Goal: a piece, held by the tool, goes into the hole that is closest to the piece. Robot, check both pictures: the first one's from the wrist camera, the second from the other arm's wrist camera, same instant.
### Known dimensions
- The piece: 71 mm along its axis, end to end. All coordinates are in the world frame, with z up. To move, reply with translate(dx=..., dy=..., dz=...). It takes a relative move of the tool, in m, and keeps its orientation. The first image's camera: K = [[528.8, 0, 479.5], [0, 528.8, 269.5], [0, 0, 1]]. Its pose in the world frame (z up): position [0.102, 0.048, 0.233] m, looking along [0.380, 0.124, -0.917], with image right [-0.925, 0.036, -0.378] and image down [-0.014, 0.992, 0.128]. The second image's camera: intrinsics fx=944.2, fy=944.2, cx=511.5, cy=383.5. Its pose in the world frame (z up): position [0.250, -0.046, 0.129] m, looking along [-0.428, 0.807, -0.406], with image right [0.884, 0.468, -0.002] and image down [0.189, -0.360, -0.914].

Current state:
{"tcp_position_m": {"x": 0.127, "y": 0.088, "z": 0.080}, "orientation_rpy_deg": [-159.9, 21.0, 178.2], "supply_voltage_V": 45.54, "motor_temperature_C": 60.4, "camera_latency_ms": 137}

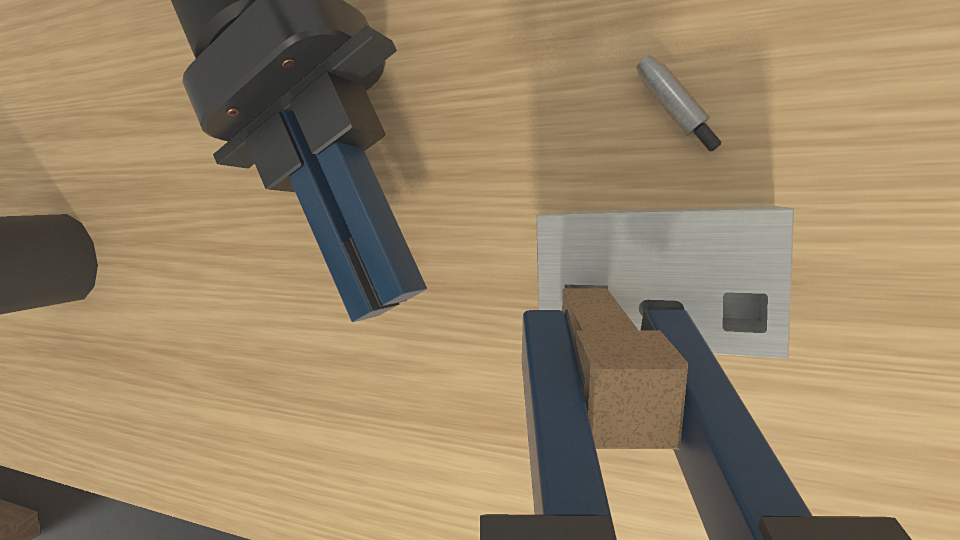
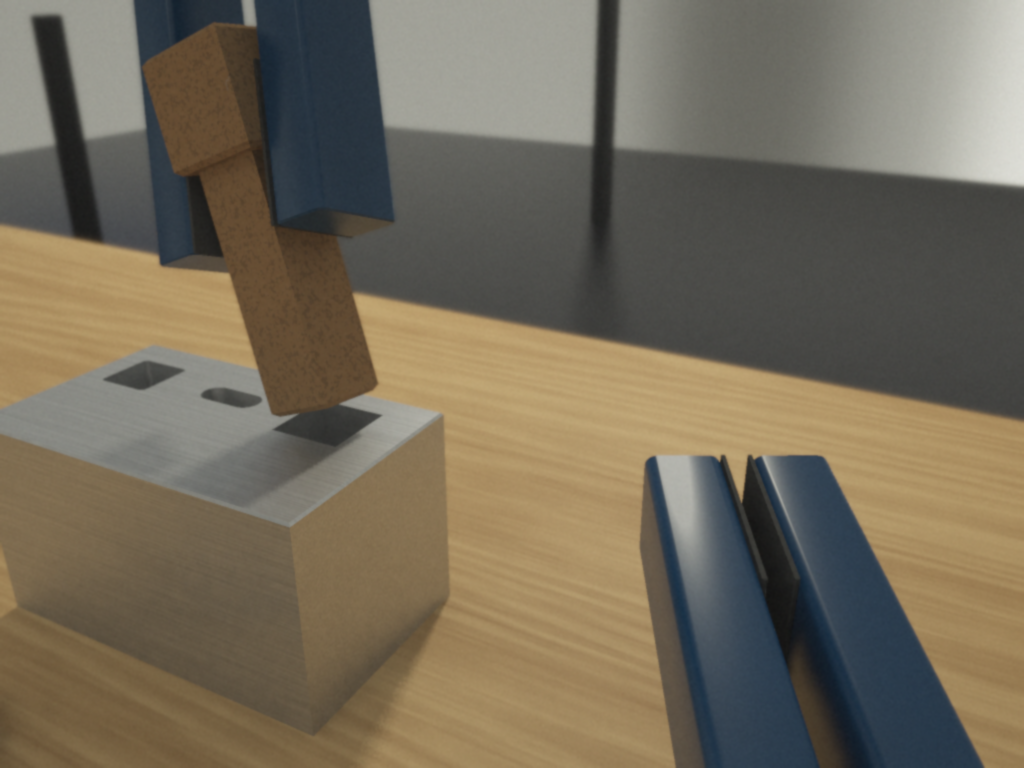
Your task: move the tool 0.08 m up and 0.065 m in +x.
translate(dx=0.065, dy=0.000, dz=0.080)

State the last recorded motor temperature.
60.4 C
